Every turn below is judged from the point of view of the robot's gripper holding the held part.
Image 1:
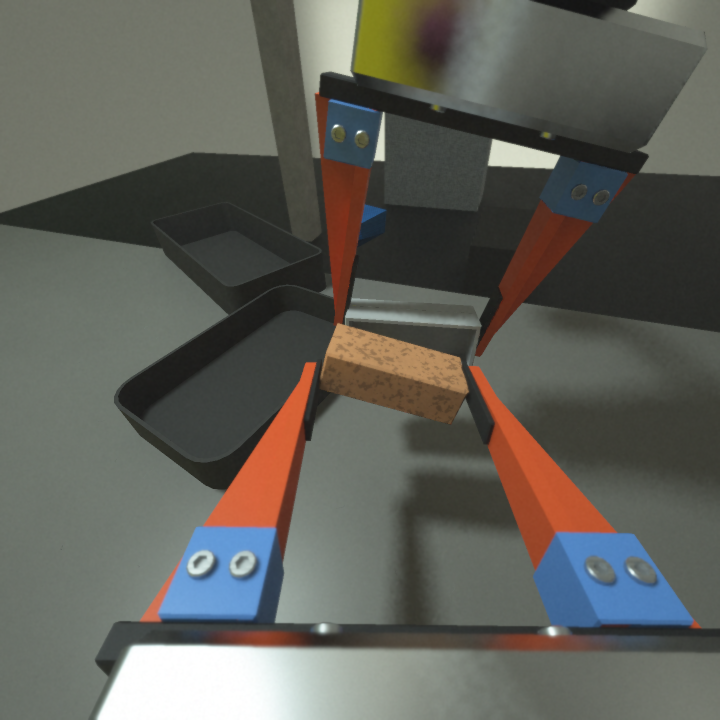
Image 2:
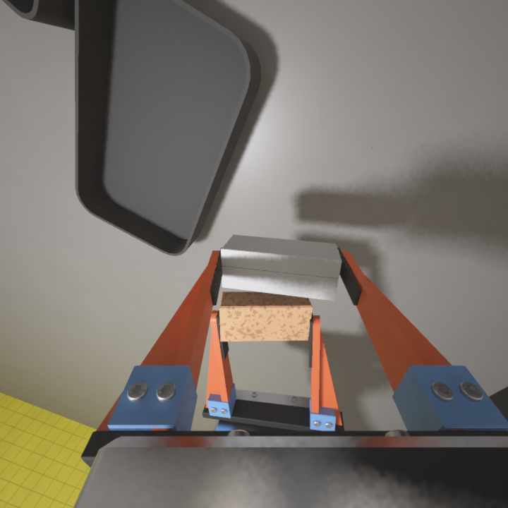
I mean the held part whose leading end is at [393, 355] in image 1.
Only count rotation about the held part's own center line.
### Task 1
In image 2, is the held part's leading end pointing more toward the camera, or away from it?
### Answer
Toward

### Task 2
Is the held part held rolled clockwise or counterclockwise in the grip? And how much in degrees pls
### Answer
Clockwise, 13°
